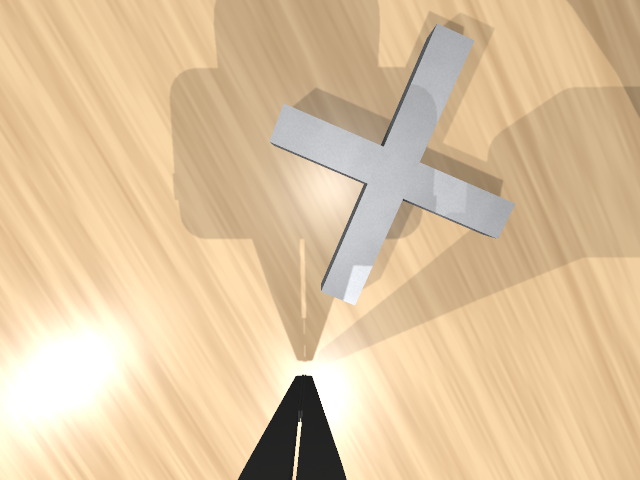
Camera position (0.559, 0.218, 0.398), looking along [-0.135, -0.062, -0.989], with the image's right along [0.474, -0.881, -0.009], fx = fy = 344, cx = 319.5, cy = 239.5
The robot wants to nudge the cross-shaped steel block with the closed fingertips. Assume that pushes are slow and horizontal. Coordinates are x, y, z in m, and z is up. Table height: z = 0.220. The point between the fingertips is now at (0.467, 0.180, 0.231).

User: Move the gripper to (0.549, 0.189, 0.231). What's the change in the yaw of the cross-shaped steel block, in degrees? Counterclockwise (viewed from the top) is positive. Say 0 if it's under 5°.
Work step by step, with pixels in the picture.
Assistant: The push goes from (304, 379) to (365, 235).
In the picture, it goes mostly up.
The center of mass is at (390, 173).
The push's line passes through the center of mass.
Pushing up, through the center of mass, slides it with almost no turn.
Answer: 0
